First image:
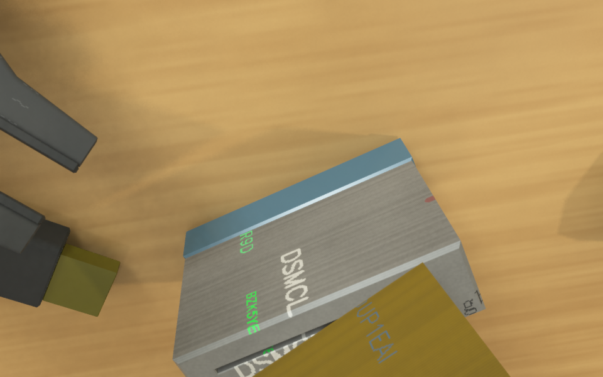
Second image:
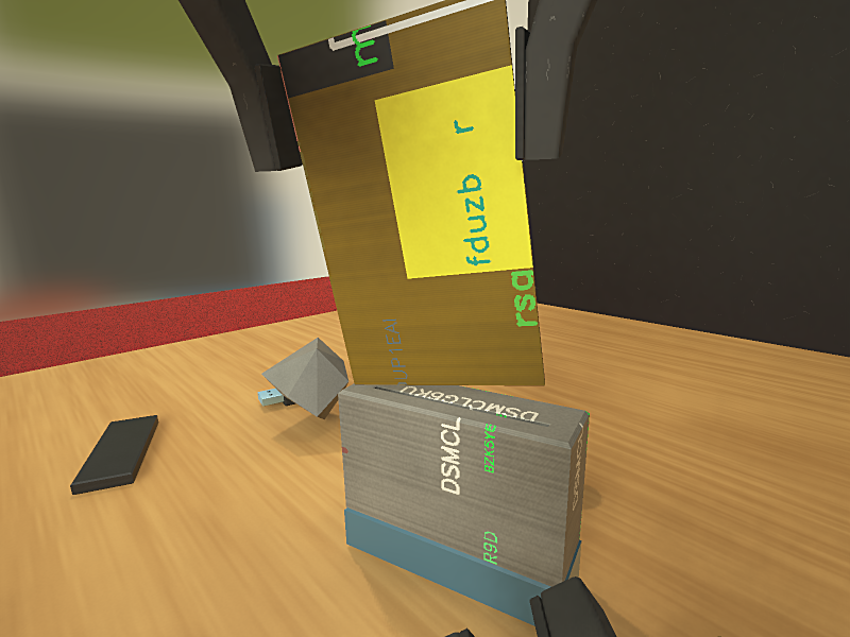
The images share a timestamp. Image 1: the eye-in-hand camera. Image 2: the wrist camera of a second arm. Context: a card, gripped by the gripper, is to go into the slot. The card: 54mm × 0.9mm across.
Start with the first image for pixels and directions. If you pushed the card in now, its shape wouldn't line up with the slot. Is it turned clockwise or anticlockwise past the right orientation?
It's turned anticlockwise past it.
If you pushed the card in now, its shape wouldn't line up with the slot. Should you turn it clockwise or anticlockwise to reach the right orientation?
Turn it clockwise.
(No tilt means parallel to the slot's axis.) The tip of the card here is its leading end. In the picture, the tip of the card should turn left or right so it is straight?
right
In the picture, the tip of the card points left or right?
left
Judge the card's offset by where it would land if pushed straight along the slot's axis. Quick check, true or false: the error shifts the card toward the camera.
True
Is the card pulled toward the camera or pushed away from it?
pulled
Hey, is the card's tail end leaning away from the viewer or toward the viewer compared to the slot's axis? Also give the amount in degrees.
Toward, 8°
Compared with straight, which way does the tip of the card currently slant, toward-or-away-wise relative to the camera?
Away from the camera
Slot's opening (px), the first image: (323, 328)
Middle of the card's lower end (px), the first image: (316, 334)
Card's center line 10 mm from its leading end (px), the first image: (326, 363)
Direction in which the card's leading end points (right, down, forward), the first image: [-0.16, -0.34, 0.93]
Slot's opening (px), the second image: (453, 404)
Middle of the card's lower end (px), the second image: (442, 384)
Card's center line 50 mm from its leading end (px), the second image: (409, 194)
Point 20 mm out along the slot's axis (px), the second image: (453, 336)
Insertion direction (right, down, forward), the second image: [0.02, 0.97, 0.26]
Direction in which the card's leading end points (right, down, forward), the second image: [0.16, 0.94, 0.29]
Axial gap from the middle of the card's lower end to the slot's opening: 8.2 mm
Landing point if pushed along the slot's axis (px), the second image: (442, 412)
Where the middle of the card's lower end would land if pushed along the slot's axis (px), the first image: (312, 309)
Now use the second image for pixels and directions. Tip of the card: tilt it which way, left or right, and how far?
9° to the left
